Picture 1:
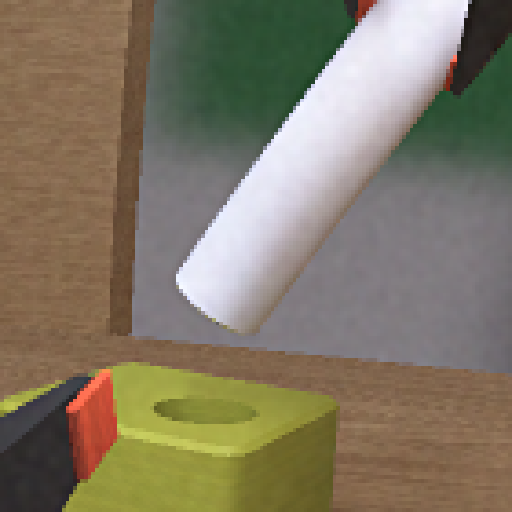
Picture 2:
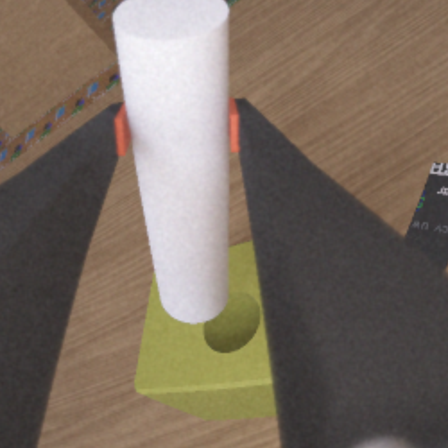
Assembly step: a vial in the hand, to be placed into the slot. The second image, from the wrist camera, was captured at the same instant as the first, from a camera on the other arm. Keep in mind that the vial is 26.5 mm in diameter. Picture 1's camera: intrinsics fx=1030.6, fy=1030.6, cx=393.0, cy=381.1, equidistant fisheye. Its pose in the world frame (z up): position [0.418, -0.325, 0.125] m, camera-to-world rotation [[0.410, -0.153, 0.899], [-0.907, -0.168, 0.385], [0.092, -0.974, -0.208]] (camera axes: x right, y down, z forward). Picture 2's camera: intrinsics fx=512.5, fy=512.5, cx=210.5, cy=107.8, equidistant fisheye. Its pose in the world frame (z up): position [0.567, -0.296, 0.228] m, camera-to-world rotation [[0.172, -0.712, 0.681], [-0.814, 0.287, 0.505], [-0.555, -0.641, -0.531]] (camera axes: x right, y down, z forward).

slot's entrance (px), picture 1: (205, 410)
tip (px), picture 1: (215, 305)
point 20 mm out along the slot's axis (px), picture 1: (209, 337)
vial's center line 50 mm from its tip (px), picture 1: (326, 153)
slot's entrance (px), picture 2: (231, 321)
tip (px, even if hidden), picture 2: (194, 294)
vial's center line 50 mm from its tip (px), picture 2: (186, 213)
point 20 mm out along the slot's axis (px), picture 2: (204, 303)
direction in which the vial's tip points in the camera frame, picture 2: [0.02, 0.79, 0.62]
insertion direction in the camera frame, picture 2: [0.55, 0.64, 0.53]
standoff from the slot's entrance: 28.8 mm
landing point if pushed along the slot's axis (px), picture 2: (233, 321)
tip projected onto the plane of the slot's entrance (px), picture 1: (209, 411)
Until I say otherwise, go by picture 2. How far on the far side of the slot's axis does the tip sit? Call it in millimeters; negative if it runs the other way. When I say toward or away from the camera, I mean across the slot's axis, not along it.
-1.1
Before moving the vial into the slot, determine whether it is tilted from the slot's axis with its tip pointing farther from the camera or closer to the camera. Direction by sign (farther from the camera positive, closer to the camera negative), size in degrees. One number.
23
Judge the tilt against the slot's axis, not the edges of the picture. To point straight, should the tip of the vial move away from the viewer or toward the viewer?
toward
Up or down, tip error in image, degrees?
Down 23°
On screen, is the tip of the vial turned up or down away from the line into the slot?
down
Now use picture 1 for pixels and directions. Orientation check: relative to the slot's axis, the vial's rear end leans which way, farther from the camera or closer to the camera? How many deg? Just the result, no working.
closer, 12°
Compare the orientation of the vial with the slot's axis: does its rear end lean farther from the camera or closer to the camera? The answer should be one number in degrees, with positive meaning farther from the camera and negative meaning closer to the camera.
-12
